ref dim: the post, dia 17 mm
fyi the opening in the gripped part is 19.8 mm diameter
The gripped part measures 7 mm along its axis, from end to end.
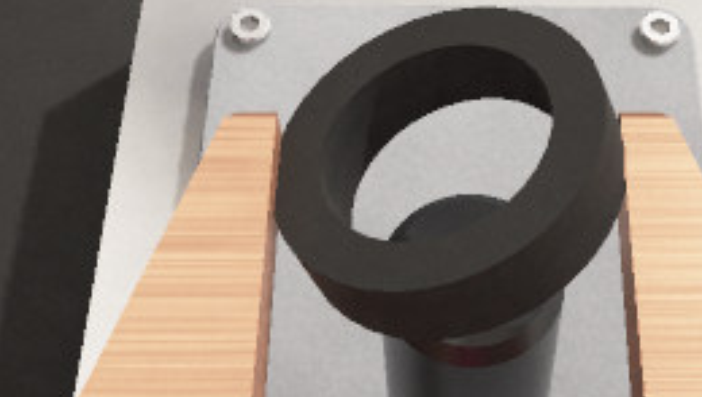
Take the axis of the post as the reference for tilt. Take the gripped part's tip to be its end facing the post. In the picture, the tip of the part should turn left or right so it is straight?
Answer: left
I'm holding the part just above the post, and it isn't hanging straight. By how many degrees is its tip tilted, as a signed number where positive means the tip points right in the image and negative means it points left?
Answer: 19.4°
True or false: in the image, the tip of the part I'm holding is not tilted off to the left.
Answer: True
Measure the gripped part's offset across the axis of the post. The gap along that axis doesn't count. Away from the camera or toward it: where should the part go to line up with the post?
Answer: Toward it
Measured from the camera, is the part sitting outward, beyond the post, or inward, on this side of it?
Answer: Outward
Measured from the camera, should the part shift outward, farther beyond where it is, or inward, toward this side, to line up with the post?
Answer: Inward
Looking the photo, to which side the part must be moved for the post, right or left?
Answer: Right
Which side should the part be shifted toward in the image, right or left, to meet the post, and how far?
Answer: Right, 1 mm
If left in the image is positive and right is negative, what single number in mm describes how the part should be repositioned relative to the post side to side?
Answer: -1 mm
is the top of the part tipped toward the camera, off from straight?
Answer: no
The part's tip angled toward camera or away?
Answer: toward
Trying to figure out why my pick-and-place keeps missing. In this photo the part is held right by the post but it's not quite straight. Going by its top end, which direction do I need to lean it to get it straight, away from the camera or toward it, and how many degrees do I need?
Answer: Toward the camera, 9.0°
